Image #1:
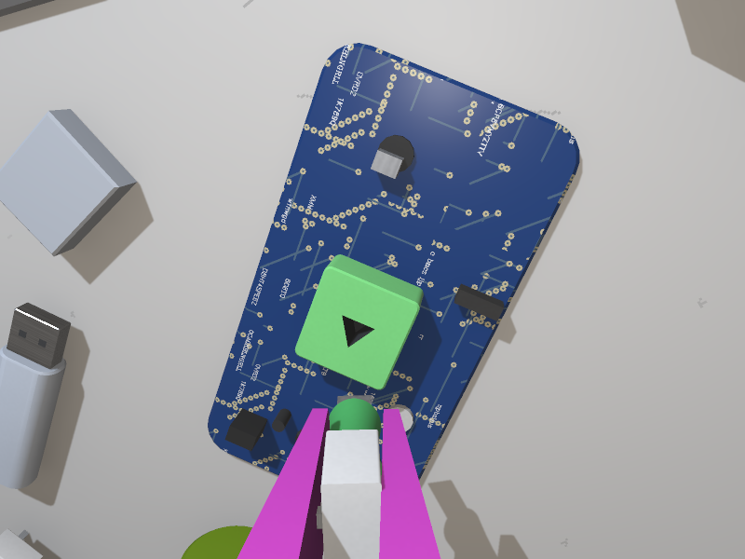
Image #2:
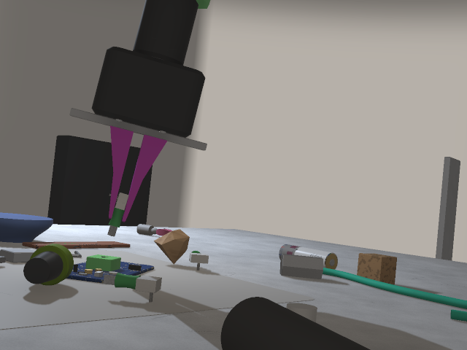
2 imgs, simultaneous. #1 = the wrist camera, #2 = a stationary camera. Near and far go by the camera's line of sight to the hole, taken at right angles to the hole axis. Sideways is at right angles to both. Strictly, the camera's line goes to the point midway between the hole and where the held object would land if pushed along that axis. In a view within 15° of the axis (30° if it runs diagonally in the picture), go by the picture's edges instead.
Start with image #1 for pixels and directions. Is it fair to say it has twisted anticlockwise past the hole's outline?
Yes
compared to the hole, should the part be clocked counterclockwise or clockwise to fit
clockwise
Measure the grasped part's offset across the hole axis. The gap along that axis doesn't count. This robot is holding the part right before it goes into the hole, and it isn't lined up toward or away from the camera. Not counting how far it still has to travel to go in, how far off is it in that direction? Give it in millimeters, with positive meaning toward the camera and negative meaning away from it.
-4.7 mm
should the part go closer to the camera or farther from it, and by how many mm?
closer to the camera, 4.7 mm
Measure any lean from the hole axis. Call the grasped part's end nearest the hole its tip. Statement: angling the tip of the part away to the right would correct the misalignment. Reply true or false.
true
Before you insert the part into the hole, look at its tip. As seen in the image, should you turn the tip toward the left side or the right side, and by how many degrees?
The right side, 10 degrees
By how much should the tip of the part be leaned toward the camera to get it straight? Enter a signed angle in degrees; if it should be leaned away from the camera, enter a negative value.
6°
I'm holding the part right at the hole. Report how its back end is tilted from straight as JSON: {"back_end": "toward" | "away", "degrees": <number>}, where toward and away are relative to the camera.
{"back_end": "toward", "degrees": 6}
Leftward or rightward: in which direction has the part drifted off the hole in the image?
Rightward
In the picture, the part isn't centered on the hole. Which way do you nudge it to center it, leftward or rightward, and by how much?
Leftward, 5.6 mm
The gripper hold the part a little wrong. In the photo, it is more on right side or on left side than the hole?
Right side
